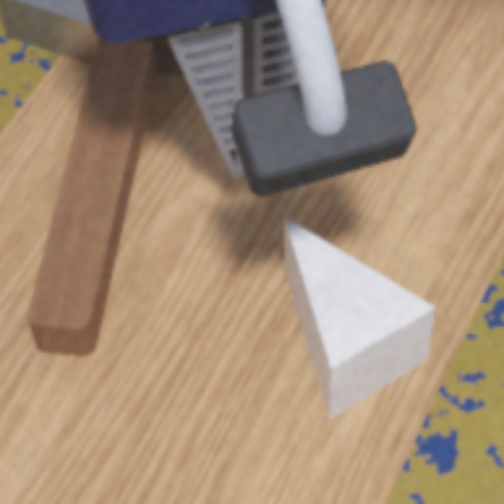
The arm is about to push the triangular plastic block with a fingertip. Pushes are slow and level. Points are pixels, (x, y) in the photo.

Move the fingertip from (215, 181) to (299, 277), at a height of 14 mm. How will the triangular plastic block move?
It slides along with almost no turn.
